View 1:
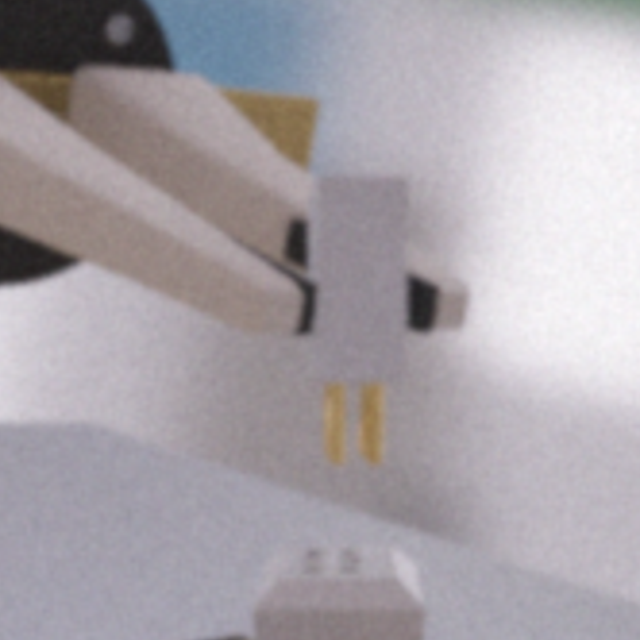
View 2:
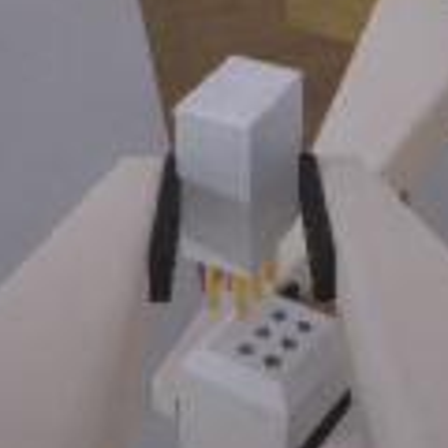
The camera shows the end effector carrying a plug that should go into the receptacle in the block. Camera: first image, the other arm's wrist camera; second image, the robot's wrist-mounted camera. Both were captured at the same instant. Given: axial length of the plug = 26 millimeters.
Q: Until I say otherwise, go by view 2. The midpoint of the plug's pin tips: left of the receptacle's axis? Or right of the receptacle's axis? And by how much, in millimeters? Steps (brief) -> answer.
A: Leading end at [242, 292], receptacle at [276, 336]
Gap along the axis ≈ 9.1 mm
Pushed straight in, it lands at [242, 351]
Its miss has a component of 34.2 px left
Scale that way ≈ 8.74 px/mm
Offset = 34.2 / 8.74 = 3.9 mm
Answer: left, 3.9 mm
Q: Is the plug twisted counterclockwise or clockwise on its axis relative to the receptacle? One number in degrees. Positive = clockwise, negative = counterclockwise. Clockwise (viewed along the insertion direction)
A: -5
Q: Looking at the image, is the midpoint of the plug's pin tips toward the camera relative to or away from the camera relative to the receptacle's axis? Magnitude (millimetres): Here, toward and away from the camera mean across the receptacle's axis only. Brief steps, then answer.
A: View 2: leading end at [242, 292], receptacle at [276, 336]
View 1: leading end at [352, 457], receptacle at [331, 560]
Let g be the gap along the axis, d the offset away from view 2's camera, and s the offset to the right in view 2
s ≈ -3.9 mm
In view 2 it looks 4.7 mm out along the axis: 0.72 g + 0.69 d + 0.01 s = 4.7
In view 1 it looks 9.8 mm out along the axis: 0.97 g - 0.2 d - 0.12 s = 9.8
Solving: g = 9.1 mm, d = -2.6 mm
Answer: toward, 2.6 mm
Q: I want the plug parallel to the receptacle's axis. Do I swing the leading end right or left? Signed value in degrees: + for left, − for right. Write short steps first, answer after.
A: Leading end at [242, 292]
20 mm back along its center line: [240, 140]
If it were straight, that would be at [242, 141]
The difference has a component of 2.2 px left
At about 10.07 px/mm, that's 2.2 / 10.07 = 0.2 mm
Its back end leans asin(0.2 / 20) = 1° that way, so its leading end points right
Answer: 1
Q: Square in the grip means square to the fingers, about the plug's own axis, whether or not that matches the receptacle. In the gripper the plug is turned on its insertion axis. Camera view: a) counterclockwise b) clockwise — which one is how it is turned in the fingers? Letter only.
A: b
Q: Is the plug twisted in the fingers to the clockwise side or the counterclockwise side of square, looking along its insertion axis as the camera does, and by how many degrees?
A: the clockwise side, 28 degrees
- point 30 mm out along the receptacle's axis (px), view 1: [330, 234]
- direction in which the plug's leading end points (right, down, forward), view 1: [-0.02, 0.99, 0.14]
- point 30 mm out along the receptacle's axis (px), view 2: [282, 120]
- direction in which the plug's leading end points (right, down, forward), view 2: [0.00, 0.91, 0.41]
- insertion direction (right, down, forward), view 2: [-0.01, 0.91, 0.42]
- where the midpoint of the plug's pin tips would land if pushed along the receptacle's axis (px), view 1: [351, 550]
